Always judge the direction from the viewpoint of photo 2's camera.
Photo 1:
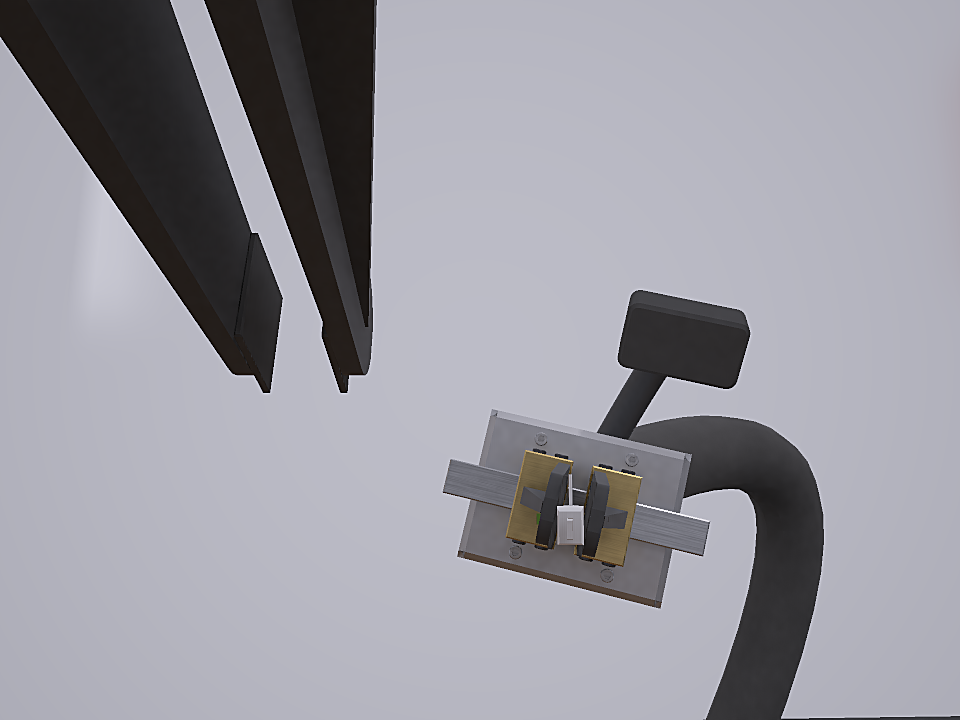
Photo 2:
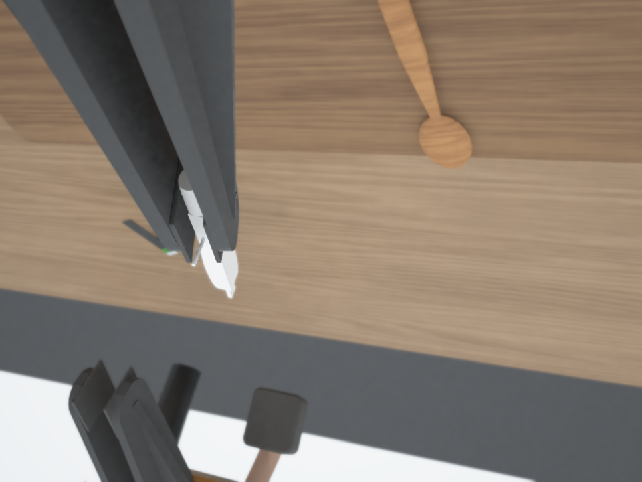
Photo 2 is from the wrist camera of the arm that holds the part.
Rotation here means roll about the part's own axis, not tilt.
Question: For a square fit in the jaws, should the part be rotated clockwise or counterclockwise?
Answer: counterclockwise

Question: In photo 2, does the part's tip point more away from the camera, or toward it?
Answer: away

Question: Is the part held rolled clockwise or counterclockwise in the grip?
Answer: clockwise
